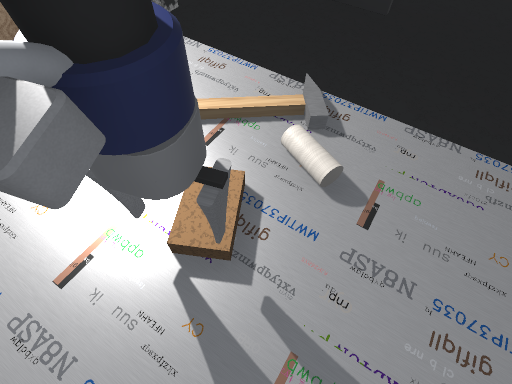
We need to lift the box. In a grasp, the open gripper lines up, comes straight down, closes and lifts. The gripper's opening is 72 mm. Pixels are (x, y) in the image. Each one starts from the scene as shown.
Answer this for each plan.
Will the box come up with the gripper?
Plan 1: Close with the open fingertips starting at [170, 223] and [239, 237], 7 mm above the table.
Yes.
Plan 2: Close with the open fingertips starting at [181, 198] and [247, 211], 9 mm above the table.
Yes.
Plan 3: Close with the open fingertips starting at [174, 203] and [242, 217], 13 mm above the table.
Yes.
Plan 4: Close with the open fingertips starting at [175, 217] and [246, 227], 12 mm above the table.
Yes.
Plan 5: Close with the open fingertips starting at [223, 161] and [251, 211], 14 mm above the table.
No.
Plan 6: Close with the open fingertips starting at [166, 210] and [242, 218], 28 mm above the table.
No.
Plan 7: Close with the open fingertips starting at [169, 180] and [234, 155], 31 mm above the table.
No.
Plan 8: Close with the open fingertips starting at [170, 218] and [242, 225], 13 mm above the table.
Yes.
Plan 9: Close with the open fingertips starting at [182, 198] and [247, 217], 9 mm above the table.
Yes.
